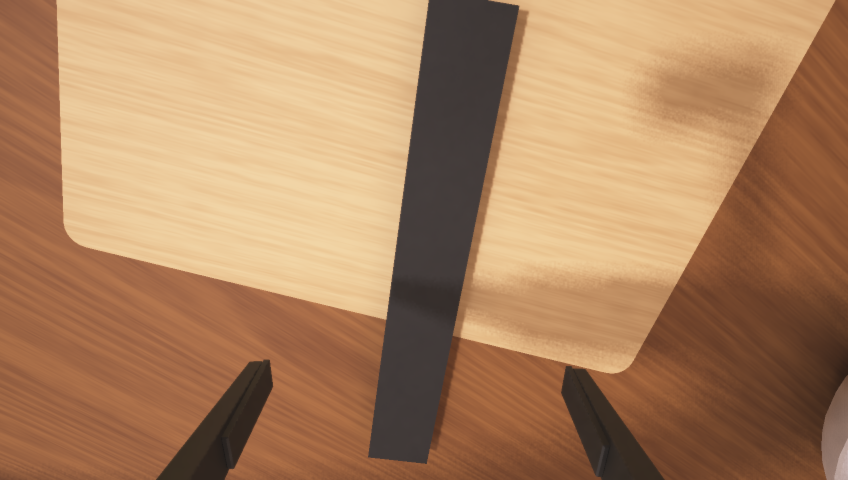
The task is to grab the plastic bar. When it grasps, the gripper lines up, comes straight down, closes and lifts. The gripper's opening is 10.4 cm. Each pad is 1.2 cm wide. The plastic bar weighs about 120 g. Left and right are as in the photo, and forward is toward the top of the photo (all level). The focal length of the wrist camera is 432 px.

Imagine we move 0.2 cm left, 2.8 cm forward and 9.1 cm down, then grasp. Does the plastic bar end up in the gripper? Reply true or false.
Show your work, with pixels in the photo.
Open fingertips: (317, 215) and (514, 220)
Their height above the table: 0.5 cm
Way in: clear.
The fingers overlap it by 0.8 cm from their tips.
Width at the pads: 3.8 cm
Once gripped, the pads press on it head-on.
Weight: about 120 g
Center of mass: (427, 273), 3.2 cm horizontally from the middle of where it's gripped
The pads can hold that.
Answer: true

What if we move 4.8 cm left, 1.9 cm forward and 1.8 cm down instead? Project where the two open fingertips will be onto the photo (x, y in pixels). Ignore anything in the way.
(153, 300) and (428, 307)

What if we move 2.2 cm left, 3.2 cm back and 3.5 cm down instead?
(258, 379) and (484, 384)

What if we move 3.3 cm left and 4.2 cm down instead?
(229, 310) and (461, 316)

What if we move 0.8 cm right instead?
(293, 372) and (584, 379)

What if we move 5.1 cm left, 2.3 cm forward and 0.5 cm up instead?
(103, 325) and (420, 332)

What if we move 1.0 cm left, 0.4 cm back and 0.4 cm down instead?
(249, 375) and (530, 381)

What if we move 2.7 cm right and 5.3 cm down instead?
(366, 298) and (586, 304)

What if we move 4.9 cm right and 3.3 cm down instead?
(412, 321) and (654, 327)
